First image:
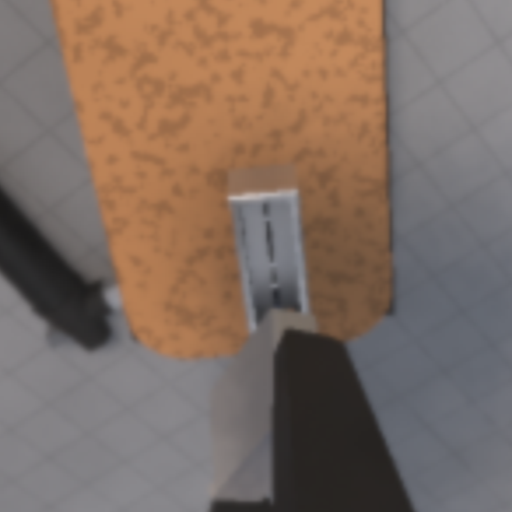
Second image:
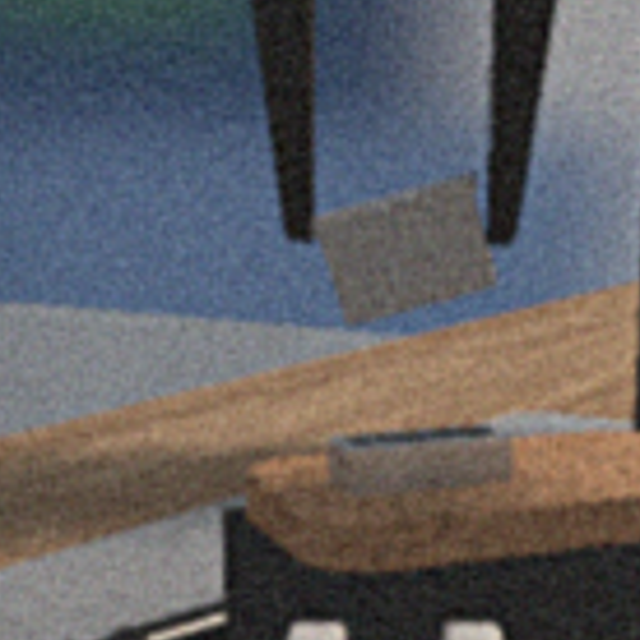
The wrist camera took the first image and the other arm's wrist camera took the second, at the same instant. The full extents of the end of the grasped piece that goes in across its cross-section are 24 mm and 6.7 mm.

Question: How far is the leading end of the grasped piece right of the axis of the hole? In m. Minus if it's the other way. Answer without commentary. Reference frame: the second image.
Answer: +0.0001
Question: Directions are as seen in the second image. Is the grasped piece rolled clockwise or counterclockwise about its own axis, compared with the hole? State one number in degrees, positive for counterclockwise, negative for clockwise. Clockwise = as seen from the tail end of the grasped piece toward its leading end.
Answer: -27
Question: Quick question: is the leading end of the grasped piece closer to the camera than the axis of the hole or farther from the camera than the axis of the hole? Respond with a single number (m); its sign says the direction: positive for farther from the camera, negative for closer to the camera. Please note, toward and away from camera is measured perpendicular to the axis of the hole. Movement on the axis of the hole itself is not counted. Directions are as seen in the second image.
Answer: +0.0030
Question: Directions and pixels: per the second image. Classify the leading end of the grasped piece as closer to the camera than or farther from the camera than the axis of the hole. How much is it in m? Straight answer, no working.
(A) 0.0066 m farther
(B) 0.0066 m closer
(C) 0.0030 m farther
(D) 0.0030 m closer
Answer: C
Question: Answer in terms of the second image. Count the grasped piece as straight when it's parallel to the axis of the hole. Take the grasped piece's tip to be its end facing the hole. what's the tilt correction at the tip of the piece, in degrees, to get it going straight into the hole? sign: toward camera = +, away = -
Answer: +8°
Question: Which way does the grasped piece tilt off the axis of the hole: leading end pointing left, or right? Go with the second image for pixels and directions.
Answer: right
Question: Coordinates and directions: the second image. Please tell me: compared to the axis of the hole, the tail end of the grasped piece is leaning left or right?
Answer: left
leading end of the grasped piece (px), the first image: (259, 355)
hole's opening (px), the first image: (272, 270)
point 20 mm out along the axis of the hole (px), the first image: (279, 357)
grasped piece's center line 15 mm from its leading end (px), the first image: (267, 453)
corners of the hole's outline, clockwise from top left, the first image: (238, 205), (290, 199), (303, 329), (256, 334)
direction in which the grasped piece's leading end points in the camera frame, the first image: [-0.09, -0.87, 0.49]
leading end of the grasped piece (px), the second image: (422, 301)
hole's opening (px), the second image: (420, 435)
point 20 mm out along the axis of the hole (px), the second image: (421, 307)
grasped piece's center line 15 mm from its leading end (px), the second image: (394, 208)
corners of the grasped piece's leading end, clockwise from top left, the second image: (349, 316), (497, 275), (498, 286), (346, 328)
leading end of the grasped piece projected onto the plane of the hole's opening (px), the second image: (420, 431)
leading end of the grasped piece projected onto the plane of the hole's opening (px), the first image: (254, 265)
